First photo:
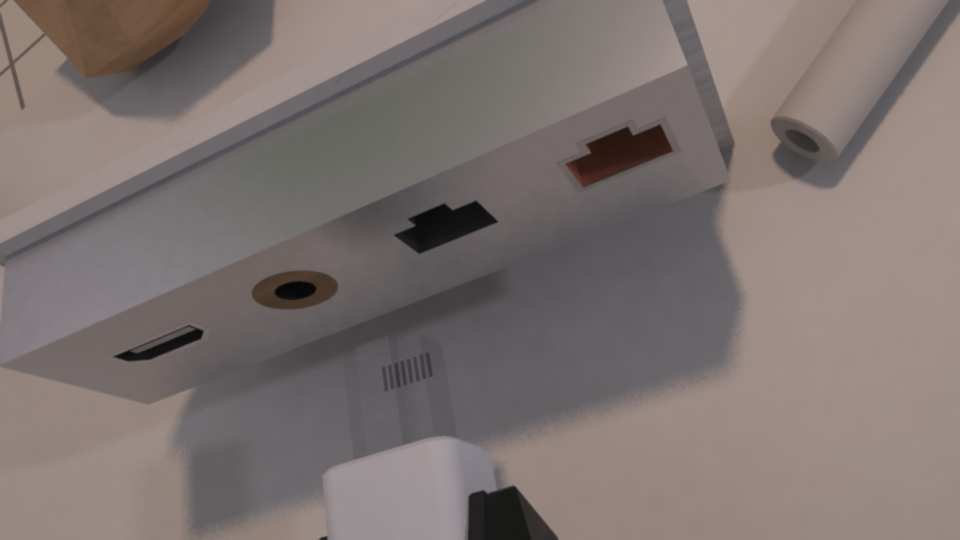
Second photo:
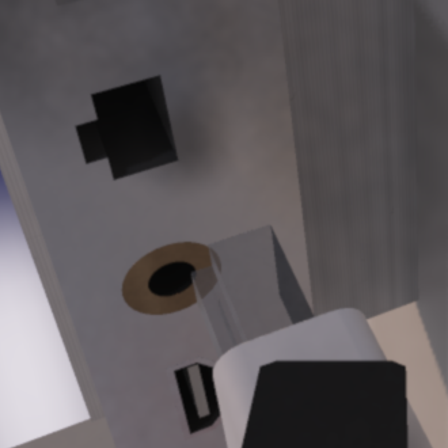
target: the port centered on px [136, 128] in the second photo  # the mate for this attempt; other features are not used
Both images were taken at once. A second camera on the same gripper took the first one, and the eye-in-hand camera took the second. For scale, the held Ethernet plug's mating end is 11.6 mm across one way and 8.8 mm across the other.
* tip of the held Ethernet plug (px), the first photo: [392, 350]
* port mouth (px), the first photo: [446, 228]
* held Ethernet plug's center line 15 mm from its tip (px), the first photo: [407, 460]
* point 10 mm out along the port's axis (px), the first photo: [460, 297]
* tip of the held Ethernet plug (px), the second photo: [244, 269]
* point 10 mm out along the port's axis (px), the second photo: [161, 193]
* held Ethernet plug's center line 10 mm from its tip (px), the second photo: [276, 341]
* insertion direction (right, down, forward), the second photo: [-0.42, -0.60, 0.69]
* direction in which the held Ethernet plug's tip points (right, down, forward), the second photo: [-0.42, -0.61, 0.67]
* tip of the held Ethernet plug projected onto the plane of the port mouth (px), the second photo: [214, 202]
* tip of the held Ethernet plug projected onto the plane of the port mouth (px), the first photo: [381, 280]
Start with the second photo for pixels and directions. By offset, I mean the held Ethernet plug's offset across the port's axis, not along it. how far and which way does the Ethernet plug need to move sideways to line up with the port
4.6 mm left
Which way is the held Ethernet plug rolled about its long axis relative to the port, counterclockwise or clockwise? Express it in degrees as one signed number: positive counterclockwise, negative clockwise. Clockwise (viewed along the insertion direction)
0
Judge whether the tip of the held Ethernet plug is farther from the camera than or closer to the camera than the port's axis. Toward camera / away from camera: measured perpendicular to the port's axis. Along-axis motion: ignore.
farther
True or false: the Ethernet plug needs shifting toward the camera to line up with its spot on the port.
True
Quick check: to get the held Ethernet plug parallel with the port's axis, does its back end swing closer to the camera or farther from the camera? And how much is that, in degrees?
1° closer
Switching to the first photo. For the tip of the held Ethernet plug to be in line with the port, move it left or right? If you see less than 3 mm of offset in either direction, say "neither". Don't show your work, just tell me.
right
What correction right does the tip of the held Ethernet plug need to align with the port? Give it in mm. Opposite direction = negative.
9.7
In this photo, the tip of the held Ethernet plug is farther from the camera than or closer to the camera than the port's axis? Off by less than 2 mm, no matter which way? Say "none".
farther
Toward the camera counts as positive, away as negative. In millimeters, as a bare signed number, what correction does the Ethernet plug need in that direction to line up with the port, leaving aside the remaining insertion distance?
11.6
